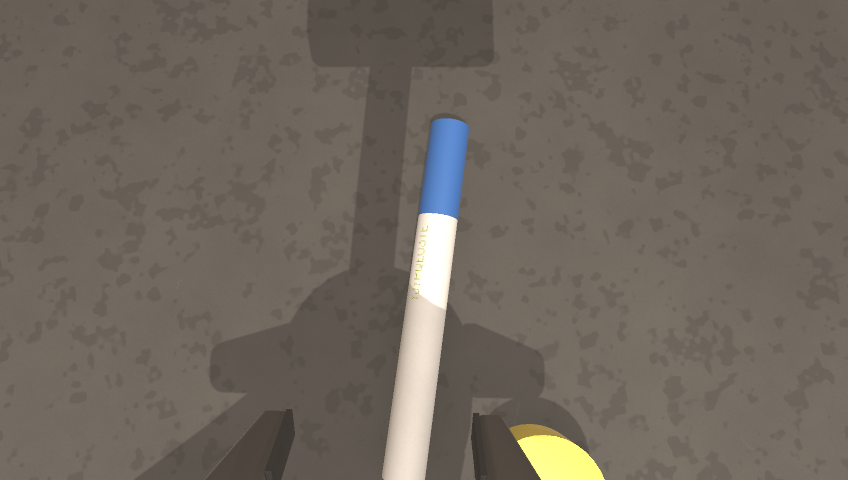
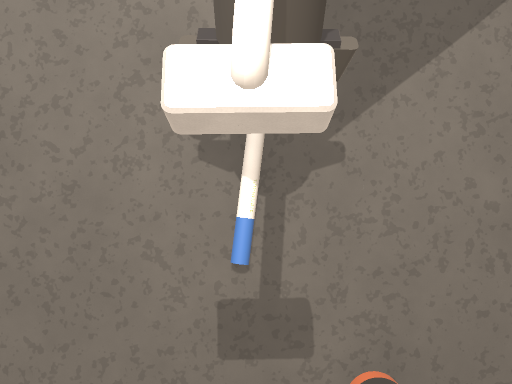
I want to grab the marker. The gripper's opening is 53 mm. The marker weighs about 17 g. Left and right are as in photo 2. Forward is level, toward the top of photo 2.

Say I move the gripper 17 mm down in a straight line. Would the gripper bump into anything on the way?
No.
